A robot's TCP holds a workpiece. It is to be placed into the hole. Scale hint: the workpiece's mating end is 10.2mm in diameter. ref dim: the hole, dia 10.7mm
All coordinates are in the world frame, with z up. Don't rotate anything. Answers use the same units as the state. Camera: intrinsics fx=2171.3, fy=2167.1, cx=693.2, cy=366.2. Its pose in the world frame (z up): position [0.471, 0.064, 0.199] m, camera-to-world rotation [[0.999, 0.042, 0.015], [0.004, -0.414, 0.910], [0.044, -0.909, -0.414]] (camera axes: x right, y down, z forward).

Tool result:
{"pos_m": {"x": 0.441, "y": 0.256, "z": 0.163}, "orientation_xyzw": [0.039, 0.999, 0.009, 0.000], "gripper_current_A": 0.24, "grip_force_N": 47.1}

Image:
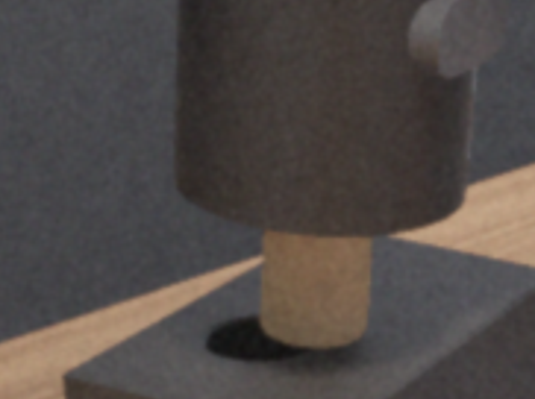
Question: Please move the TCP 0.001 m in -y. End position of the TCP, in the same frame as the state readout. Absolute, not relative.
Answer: {"x": 0.441, "y": 0.255, "z": 0.163}

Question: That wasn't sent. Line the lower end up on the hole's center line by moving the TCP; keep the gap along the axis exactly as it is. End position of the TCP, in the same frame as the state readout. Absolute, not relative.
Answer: {"x": 0.436, "y": 0.255, "z": 0.163}
